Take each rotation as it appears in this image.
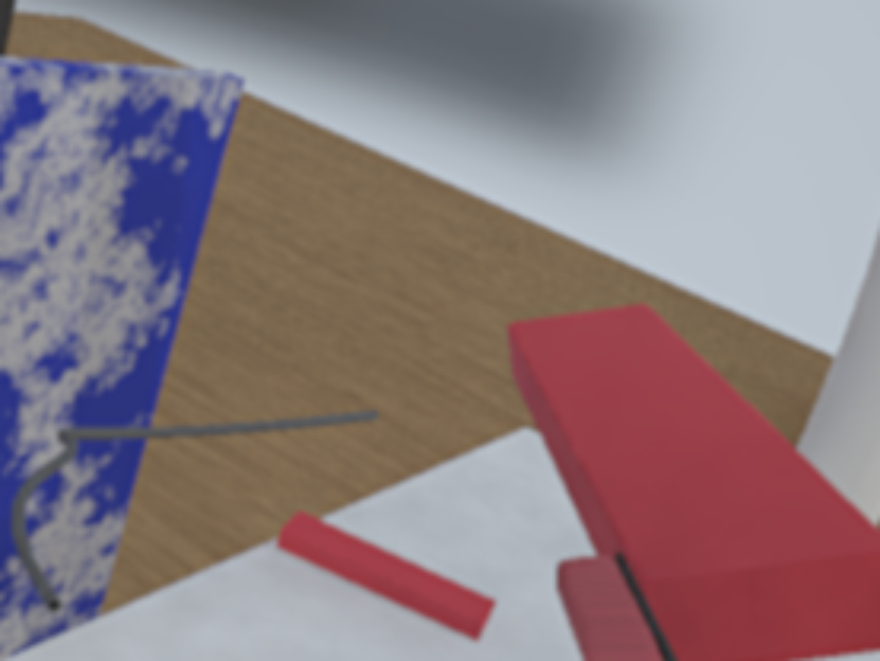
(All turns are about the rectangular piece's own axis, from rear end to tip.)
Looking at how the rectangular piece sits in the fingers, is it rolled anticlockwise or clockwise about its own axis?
Anticlockwise

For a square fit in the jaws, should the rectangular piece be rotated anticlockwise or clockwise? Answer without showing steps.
Clockwise
